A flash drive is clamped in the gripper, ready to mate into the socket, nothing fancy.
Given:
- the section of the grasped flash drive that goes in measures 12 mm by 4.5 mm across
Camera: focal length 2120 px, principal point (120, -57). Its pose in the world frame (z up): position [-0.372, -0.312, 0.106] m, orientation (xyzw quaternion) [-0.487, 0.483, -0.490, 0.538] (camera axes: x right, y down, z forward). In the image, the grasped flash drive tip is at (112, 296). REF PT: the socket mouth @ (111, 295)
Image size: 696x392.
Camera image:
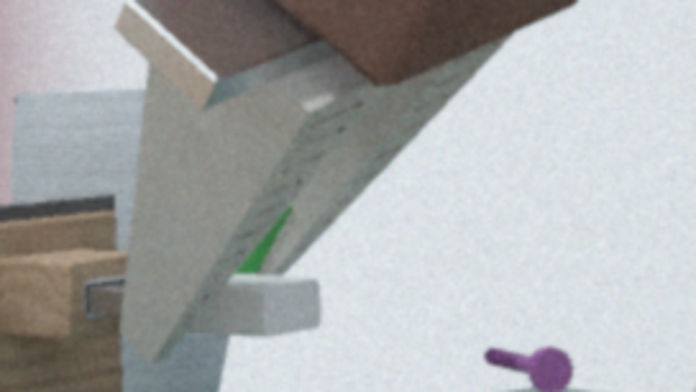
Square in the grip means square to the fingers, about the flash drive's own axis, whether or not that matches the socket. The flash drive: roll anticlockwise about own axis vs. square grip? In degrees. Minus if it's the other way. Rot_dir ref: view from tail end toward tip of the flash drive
-13
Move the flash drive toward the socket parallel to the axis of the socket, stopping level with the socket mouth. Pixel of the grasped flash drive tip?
(111, 296)
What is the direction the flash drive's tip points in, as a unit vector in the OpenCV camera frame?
[-0.72, 0.07, 0.69]
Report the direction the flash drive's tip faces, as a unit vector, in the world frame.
[0.66, 0.75, 0.00]
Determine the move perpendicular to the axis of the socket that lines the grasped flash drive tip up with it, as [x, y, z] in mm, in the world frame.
[0.0, 0.0, 0.2]
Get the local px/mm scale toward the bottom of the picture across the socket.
5.8
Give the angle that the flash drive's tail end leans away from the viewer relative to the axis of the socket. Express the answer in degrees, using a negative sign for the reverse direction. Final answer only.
0
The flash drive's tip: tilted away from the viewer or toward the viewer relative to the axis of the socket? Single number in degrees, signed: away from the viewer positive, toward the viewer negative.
0
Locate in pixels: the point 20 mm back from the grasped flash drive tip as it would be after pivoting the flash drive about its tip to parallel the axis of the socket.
(196, 301)
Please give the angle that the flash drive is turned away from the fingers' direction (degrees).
48
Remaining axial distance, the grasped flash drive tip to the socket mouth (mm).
0.2 mm
